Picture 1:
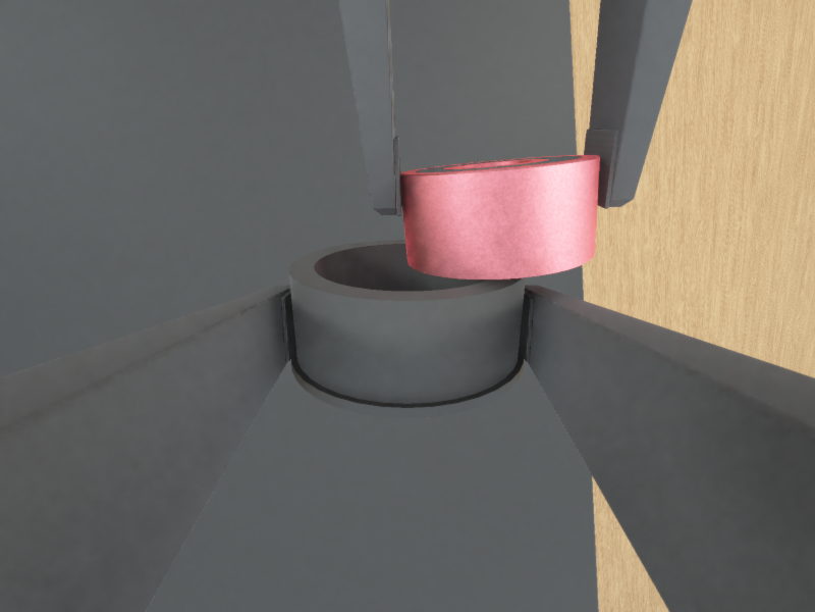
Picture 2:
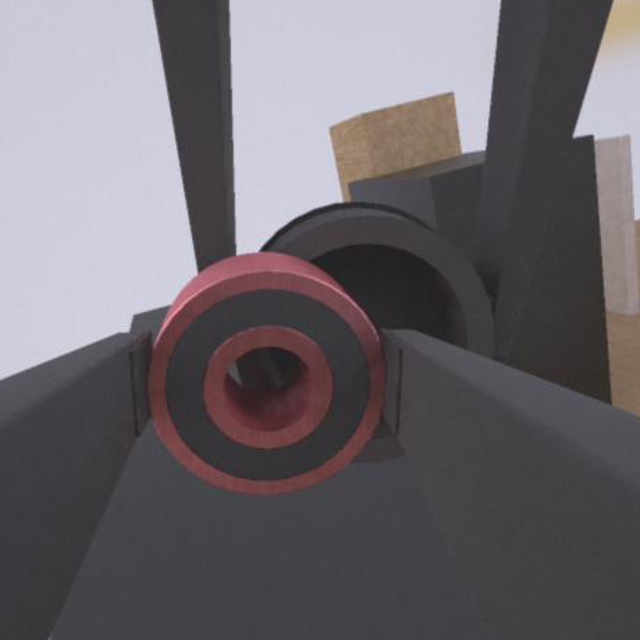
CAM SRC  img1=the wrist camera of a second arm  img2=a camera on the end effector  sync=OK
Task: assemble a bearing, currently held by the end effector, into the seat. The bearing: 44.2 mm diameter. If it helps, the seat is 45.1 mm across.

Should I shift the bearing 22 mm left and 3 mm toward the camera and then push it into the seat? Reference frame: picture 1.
Not yet. Swing the bearing's back end 5° right, pivoting on its leading end. Then make that move, and push it straight in.
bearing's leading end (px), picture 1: (497, 253)
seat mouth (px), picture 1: (407, 262)
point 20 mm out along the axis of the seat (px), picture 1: (407, 177)
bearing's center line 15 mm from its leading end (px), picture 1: (495, 190)
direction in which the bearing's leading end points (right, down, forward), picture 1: [0.09, 0.94, 0.33]
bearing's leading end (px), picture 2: (262, 354)
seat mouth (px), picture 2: (363, 347)
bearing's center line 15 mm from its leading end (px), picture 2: (266, 378)
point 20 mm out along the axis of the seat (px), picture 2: (376, 379)
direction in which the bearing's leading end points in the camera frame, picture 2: [-0.08, -0.32, 0.94]
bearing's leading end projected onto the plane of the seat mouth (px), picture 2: (263, 351)
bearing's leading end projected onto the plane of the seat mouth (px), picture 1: (496, 261)
